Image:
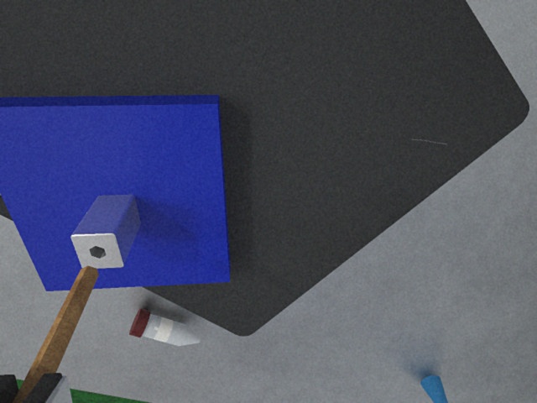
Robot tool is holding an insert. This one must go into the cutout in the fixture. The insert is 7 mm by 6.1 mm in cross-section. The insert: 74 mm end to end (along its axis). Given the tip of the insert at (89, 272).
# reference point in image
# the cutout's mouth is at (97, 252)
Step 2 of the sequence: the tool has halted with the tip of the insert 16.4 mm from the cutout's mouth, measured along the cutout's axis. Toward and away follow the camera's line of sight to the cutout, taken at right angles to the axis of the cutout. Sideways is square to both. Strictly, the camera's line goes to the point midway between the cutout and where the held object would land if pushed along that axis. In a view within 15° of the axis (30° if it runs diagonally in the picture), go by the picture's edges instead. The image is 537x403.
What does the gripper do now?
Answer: Shift the insert 0.9 mm to the left and 4.6 mm away from the viewer. Then guide it straight in.
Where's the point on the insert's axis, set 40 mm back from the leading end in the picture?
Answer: (46, 363)
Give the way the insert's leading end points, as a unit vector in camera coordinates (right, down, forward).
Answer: [-0.12, -0.52, 0.85]
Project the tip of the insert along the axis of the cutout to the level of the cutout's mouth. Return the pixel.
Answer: (103, 246)
